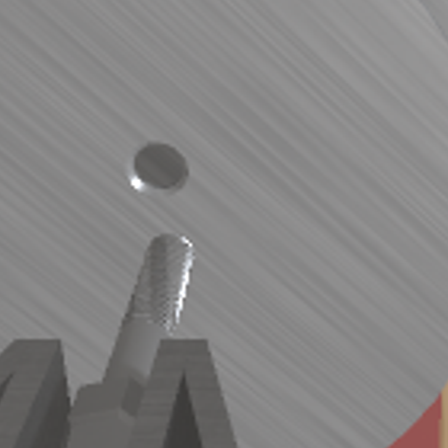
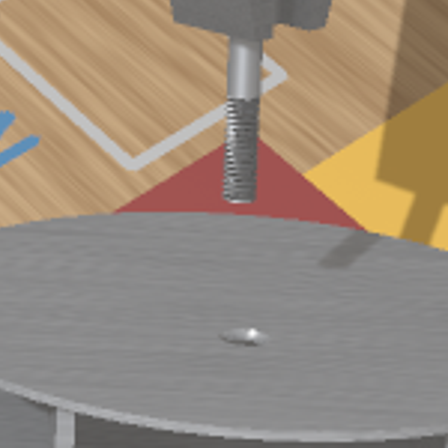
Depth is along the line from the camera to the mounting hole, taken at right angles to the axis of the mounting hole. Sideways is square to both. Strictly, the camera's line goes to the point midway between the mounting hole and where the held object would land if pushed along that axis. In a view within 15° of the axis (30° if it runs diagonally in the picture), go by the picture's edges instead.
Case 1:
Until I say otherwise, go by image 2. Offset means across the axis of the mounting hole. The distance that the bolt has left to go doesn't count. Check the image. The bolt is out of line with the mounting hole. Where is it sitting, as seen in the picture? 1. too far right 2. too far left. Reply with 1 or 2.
2
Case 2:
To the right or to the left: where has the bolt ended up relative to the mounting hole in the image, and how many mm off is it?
To the left, 2 mm
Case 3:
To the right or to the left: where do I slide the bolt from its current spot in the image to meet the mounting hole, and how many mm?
To the right, 2 mm
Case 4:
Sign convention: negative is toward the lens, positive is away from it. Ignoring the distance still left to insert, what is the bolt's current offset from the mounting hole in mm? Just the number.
-7
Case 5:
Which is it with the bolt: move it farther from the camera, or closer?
Move it farther from the camera, 7 mm.
